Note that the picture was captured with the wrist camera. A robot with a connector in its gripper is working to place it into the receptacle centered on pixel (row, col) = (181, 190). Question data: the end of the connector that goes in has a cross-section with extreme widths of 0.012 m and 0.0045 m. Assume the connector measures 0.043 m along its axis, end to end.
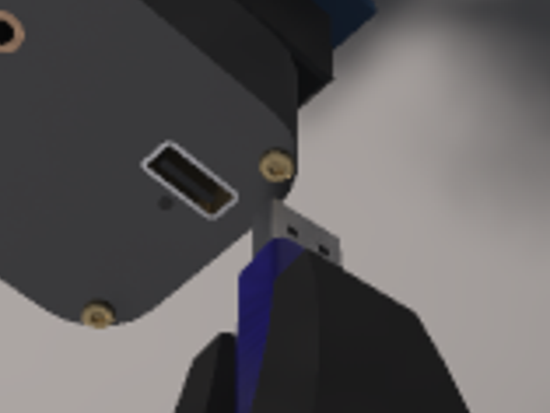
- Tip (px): [296, 227]
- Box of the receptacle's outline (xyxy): [145, 144, 235, 216]
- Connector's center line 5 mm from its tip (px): [297, 249]
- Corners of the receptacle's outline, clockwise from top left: [145, 165], [169, 144], [235, 196], [211, 216]
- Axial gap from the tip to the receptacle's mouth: 3.9 mm
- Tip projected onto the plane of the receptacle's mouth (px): [296, 211]
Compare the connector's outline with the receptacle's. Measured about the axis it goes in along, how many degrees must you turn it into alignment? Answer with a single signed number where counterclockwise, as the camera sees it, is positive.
-7 degrees
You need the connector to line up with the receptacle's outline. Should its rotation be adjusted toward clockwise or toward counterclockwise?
It should be adjusted toward clockwise.
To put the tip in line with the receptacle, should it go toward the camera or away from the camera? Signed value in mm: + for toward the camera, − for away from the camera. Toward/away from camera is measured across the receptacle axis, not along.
+4.0
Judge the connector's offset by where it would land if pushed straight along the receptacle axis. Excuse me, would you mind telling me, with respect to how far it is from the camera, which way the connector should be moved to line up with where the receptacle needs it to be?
Nearer the camera
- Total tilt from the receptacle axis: 2°
